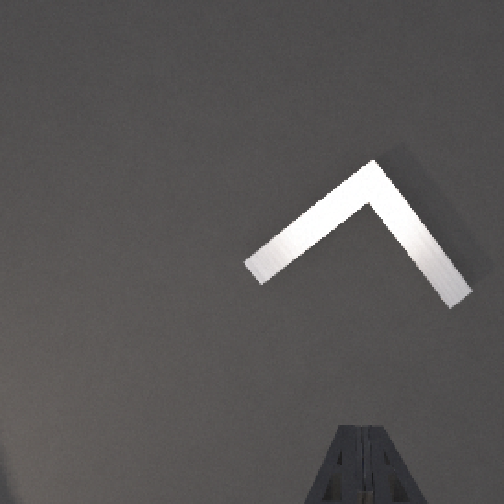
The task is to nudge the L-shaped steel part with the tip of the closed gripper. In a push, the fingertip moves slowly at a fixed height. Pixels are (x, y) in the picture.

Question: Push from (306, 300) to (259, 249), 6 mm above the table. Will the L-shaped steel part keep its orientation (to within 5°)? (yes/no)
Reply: no
